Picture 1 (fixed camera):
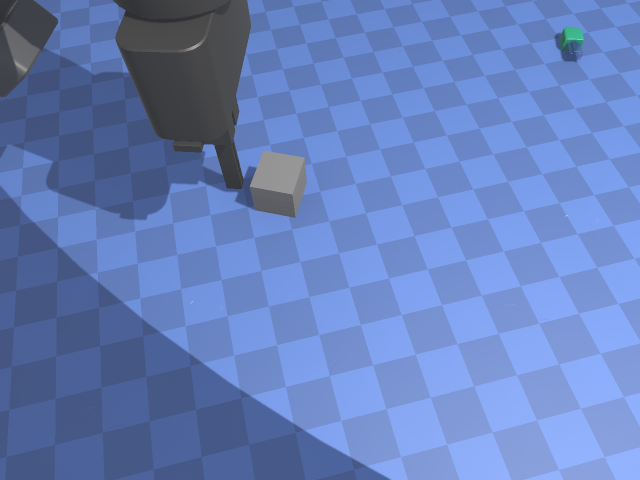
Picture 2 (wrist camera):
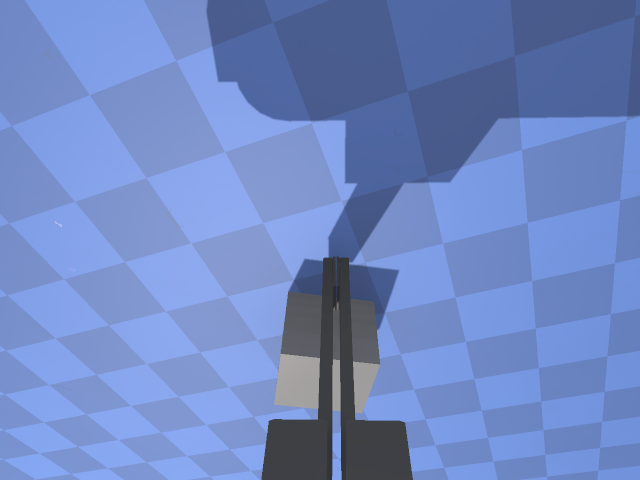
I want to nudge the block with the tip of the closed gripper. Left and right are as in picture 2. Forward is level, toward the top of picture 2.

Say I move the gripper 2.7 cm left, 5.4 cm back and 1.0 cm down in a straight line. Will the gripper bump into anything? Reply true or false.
true
